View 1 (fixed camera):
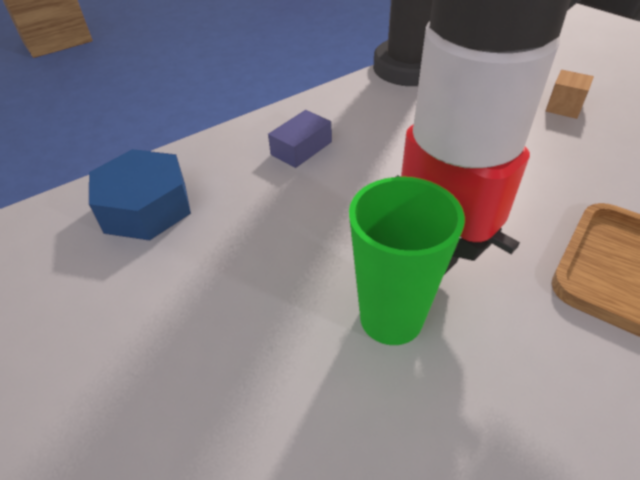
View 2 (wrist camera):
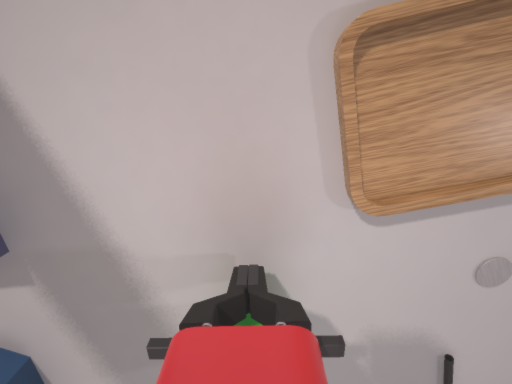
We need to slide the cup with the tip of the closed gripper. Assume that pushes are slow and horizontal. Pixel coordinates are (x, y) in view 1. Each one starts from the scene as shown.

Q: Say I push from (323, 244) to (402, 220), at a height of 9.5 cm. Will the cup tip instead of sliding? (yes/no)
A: yes

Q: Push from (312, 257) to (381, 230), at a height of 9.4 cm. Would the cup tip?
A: Yes.
